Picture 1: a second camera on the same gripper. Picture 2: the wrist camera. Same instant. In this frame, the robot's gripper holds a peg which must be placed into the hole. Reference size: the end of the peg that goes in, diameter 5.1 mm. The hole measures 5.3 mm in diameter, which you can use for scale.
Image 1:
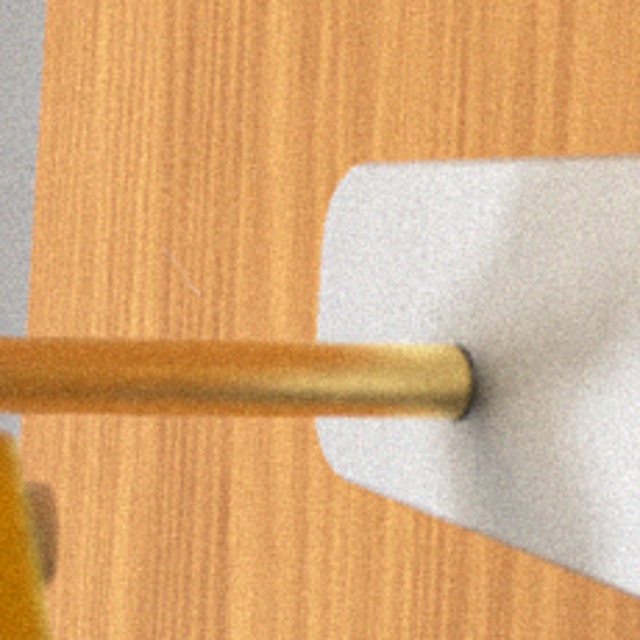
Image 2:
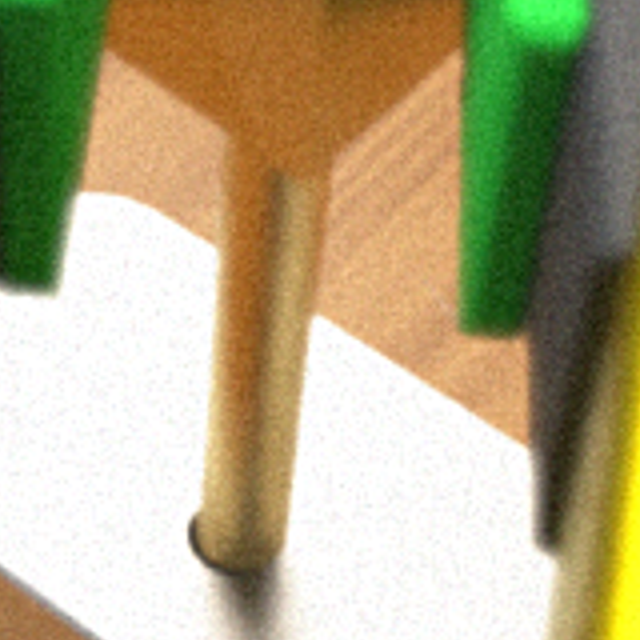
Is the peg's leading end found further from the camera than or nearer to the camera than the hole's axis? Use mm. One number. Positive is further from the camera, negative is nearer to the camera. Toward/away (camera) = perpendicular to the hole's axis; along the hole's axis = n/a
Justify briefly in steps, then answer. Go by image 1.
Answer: Image 1: tip at (457, 381), hole at (457, 383)
Image 2: tip at (242, 534), hole at (233, 534)
Let g be the gap along the axis, d the offset away from image 1's camera, and s the offset downward in image 1
s ≈ -0.1 mm
In image 1 it looks 0.0 mm out along the axis: 0.9 g + 0.44 d = 0.0
In image 2 it looks 0.5 mm across the axis (right is positive): -0.86 d - 0.51 s = 0.5
Solving: g = 0.3 mm, d = -0.5 mm
=> -0.5
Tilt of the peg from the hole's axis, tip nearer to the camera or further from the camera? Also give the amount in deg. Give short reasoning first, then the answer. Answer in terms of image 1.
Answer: If it were straight, the peg would be seen about 64° from end-on
It's seen about 62° from end-on
Its rear end leans 64 - 62 = 2° nearer to the camera, so its tip points further from the camera
=> Further, 2 degrees
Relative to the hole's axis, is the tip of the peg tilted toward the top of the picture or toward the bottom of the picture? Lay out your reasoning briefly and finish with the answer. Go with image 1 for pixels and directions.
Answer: Tip at (457, 381)
30 mm back along its center line: (21, 374)
If it were straight, that would be at (18, 353)
The difference has a component of 21.5 px toward the bottom of the picture
At about 15.31 px/mm, that's 21.5 / 15.31 = 1.4 mm
Its rear end leans asin(1.4 / 30) = 3° that way, so its tip points toward the top of the picture
=> Up
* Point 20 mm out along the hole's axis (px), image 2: (253, 286)
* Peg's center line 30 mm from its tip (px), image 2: (276, 169)
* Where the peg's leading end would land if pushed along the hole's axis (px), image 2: (242, 537)
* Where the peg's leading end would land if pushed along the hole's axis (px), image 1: (461, 381)
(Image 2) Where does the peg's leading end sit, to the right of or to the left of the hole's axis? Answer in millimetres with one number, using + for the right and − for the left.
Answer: 0.5
